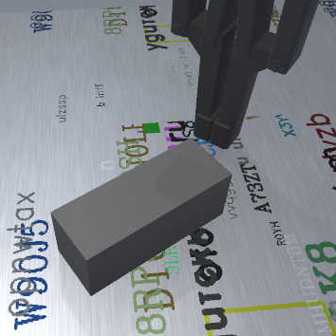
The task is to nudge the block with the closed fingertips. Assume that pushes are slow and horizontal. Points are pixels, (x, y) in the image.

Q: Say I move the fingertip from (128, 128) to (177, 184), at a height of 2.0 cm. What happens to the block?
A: It slides, and turns clockwise by about 30° (seen from above).
